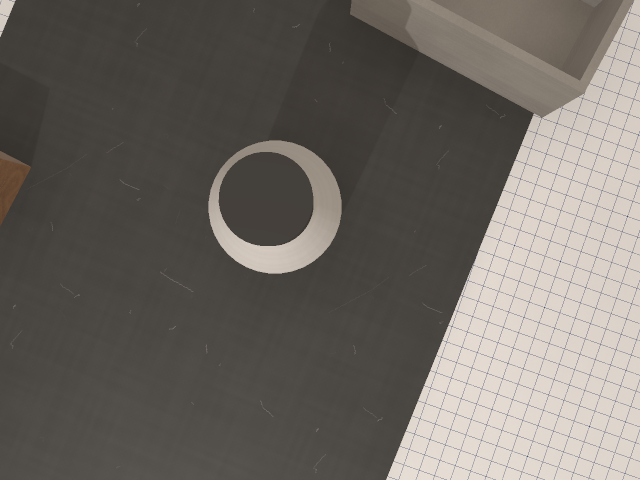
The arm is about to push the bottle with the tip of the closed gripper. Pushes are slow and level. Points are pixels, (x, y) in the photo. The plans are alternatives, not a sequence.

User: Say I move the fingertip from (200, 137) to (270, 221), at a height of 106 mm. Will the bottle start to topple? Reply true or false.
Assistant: true

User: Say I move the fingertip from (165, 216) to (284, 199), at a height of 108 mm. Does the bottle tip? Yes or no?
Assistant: Yes
